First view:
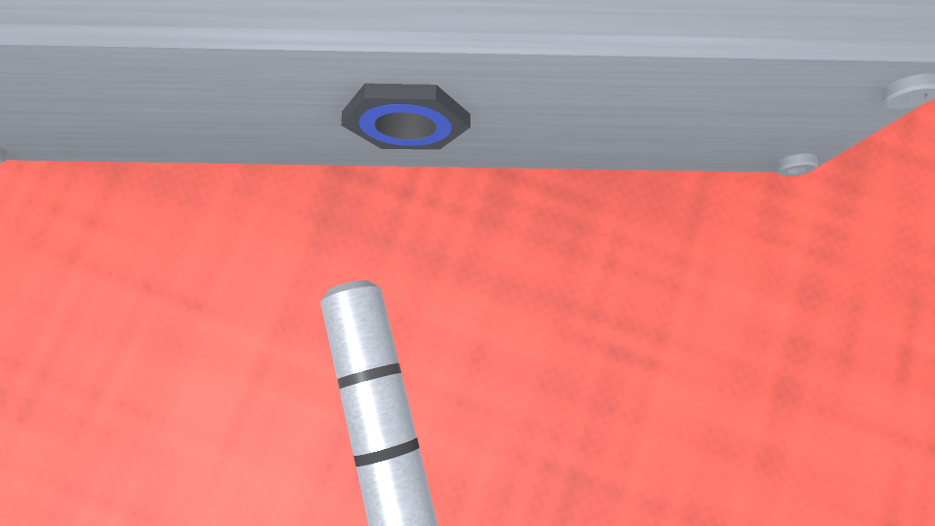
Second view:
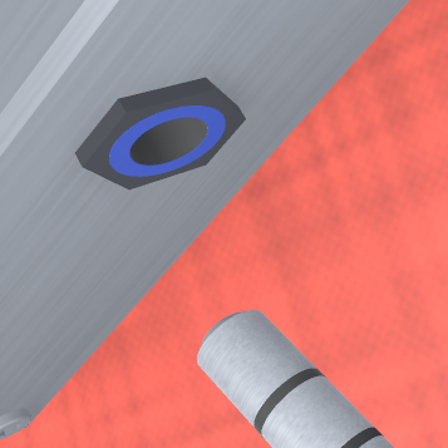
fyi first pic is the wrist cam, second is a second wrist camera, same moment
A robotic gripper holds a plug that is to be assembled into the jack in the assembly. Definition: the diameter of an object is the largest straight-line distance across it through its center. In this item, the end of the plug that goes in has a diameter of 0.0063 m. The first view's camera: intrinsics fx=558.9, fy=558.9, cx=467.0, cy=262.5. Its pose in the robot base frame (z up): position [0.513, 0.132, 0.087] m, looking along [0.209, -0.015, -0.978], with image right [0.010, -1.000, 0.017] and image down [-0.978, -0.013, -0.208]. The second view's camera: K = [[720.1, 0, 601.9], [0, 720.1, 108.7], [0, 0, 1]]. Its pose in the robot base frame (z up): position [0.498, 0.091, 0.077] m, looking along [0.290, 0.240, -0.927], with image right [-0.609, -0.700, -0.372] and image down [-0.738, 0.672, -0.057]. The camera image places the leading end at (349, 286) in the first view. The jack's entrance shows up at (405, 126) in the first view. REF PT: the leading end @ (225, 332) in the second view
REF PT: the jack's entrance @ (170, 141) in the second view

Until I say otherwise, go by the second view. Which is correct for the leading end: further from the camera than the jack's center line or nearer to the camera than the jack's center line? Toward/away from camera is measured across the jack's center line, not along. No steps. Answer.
Further
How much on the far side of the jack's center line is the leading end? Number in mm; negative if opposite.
4
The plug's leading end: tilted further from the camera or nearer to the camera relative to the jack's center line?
Further
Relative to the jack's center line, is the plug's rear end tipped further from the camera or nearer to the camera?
Nearer
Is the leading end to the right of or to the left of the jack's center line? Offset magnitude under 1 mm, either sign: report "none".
Left
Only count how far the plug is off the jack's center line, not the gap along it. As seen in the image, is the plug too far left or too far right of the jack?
Too far left
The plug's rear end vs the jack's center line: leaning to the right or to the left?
Right
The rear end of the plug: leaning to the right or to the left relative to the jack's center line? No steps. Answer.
Right
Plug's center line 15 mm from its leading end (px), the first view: (382, 430)
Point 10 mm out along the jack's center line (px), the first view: (402, 212)
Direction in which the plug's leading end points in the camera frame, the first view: [-0.26, -0.95, 0.20]
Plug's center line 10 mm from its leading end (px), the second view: (295, 407)
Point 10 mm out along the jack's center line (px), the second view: (217, 223)
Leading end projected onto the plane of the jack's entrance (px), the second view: (140, 177)
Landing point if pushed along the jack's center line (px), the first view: (358, 125)
